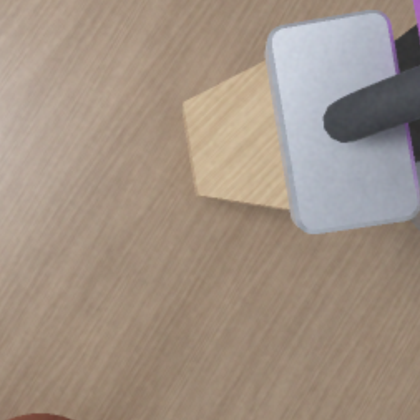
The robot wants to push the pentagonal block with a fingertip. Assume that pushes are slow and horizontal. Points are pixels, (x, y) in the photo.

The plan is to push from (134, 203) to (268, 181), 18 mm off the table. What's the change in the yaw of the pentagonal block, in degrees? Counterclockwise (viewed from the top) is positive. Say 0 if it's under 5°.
27
